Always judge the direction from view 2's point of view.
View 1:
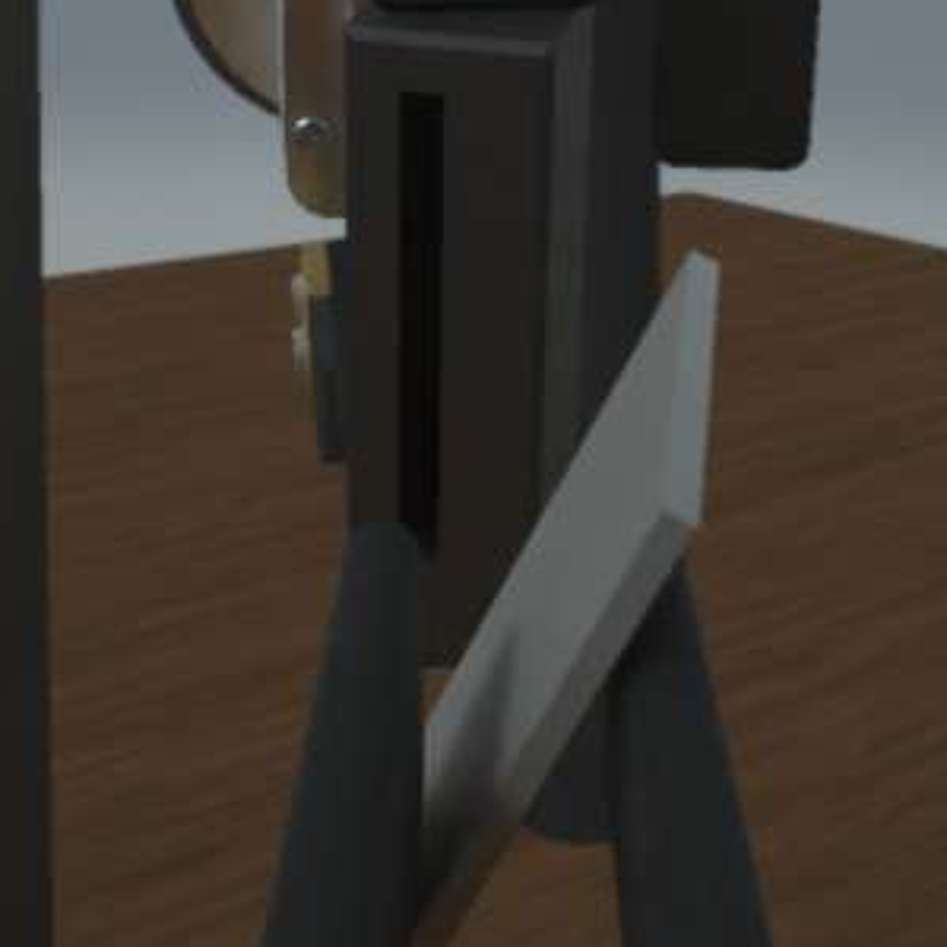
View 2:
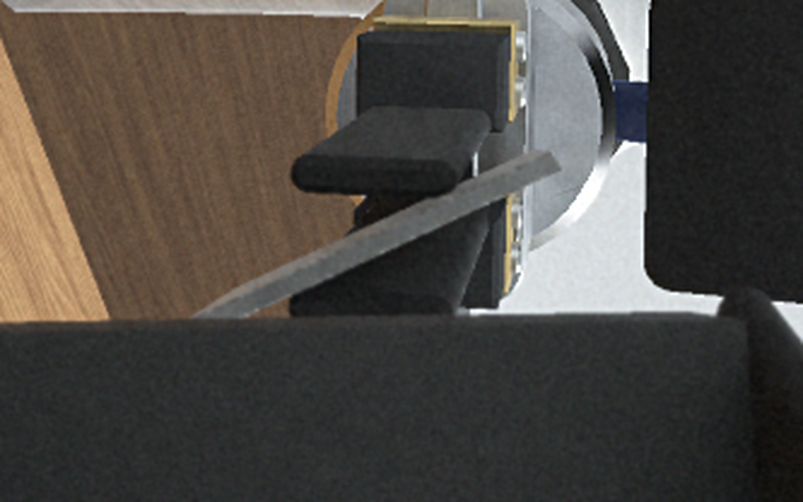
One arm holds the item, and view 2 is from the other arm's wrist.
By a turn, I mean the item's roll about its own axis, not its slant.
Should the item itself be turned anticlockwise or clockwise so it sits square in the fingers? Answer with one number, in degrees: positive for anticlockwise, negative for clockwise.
-26
